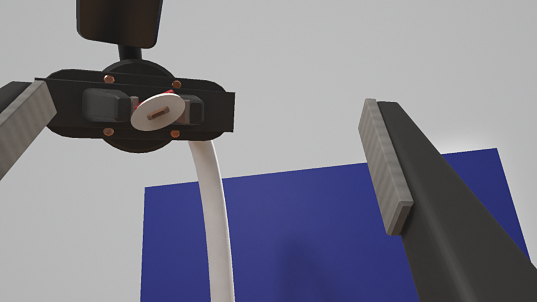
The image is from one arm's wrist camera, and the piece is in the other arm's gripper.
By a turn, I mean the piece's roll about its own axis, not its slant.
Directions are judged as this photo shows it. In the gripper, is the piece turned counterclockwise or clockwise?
Counterclockwise
